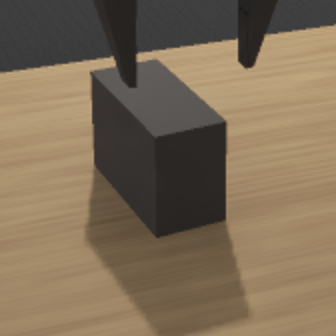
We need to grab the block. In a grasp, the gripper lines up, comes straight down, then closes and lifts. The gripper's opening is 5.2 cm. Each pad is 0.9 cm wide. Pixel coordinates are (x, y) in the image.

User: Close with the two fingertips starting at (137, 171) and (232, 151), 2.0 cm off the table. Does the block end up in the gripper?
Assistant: No
